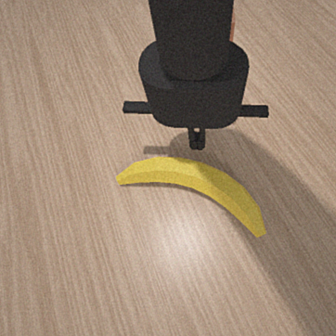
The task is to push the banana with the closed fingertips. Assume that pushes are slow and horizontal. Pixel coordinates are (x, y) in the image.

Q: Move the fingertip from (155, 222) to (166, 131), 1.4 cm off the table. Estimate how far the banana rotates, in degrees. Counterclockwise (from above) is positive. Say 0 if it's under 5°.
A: -47

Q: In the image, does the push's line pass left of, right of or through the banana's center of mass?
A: Left of it

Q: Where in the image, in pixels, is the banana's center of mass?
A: (195, 182)
